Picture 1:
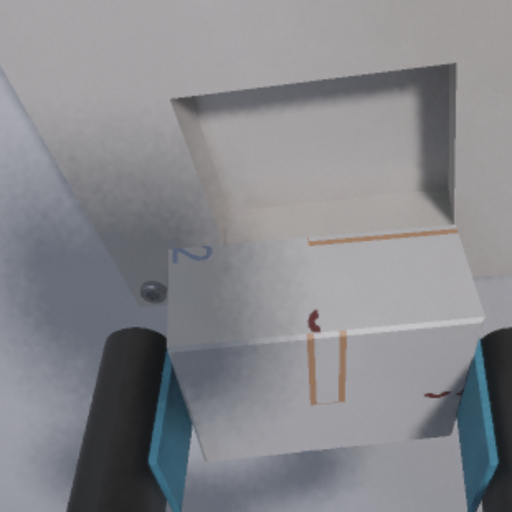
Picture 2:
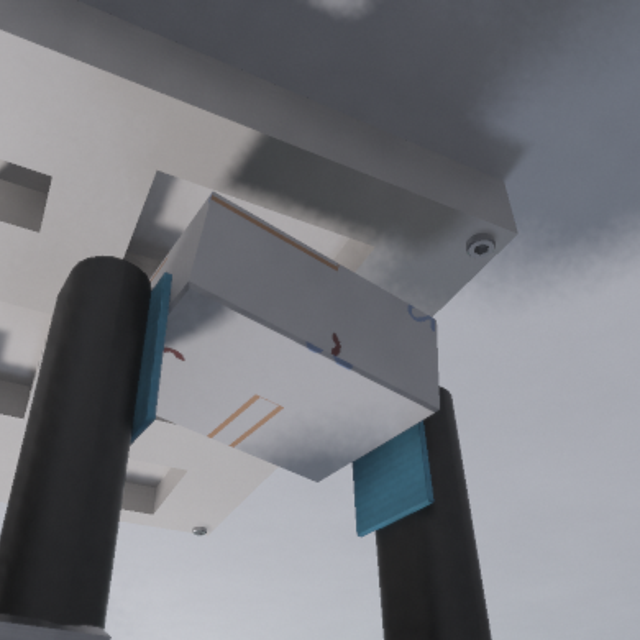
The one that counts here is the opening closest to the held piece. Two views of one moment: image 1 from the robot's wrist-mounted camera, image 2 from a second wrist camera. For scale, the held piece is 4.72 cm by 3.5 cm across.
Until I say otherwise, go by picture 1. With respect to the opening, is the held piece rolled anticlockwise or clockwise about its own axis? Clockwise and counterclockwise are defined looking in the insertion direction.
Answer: clockwise
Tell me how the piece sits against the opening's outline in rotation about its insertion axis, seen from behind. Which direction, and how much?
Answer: Clockwise, 8 degrees
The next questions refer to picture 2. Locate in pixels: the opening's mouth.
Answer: (239, 266)
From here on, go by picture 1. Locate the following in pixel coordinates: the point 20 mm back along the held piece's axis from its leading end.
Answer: (328, 393)
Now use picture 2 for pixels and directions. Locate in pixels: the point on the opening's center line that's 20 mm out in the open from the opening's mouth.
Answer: (236, 339)
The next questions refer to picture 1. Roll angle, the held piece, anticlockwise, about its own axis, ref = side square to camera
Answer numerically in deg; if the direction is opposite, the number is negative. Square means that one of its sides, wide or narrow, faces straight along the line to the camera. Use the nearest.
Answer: -4
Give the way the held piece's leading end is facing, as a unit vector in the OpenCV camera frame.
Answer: [-0.12, -0.82, 0.56]
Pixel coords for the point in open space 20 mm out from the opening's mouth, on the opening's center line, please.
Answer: (324, 246)
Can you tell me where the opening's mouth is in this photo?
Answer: (325, 168)
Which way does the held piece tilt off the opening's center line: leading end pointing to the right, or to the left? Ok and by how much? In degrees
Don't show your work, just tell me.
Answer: left, 7 degrees
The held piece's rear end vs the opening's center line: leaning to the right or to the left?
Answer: right
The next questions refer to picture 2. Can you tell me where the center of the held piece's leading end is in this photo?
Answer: (279, 311)
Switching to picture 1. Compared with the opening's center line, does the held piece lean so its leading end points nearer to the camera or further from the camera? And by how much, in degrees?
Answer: further, 1 degree
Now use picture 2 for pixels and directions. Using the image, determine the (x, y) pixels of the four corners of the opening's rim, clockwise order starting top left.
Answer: (156, 170), (375, 247), (301, 338), (112, 285)
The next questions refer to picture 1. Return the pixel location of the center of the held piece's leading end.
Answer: (316, 304)
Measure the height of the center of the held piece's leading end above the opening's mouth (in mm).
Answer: 21.4 mm
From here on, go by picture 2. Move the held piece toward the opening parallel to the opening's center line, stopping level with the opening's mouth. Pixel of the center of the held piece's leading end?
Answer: (279, 231)
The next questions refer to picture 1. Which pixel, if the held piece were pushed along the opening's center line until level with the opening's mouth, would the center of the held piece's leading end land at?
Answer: (317, 223)
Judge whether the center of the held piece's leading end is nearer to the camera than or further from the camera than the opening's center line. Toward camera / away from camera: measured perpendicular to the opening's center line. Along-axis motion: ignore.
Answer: further
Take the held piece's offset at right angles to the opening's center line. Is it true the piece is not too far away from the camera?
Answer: No
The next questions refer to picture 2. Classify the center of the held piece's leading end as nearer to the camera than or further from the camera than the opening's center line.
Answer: nearer
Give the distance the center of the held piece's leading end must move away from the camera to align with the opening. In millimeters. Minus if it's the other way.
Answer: 10.9
